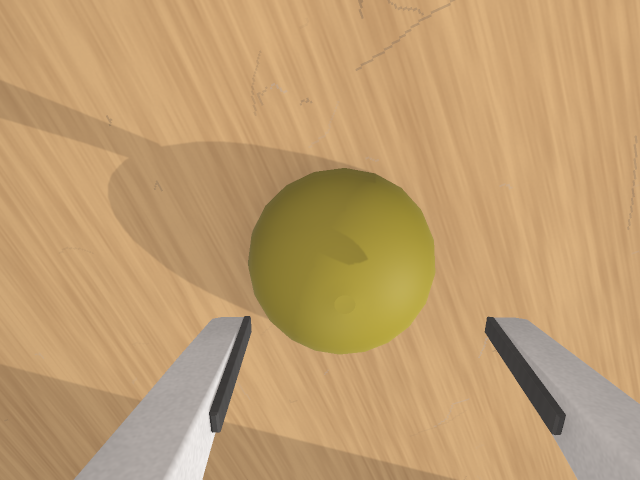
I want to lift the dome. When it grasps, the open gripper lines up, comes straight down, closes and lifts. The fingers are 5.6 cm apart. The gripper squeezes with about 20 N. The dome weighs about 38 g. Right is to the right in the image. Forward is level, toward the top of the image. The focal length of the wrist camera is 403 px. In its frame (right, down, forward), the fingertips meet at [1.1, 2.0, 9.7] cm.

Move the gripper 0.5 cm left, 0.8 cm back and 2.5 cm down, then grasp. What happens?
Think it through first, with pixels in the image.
Open fingertips: [250, 301] and [434, 301]
Their height above the table: 1.9 cm
Way in: clear.
The fingers overlap it by 1.2 cm from their tips.
They meet a corner or a slope.
That's too steep for friction to hold.
Answer: It slips out of the fingers as they lift.

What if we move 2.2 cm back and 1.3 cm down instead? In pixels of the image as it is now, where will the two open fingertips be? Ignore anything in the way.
[264, 366] and [458, 366]

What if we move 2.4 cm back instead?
[256, 401] and [472, 402]

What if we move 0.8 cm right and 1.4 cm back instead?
[284, 370] and [507, 371]
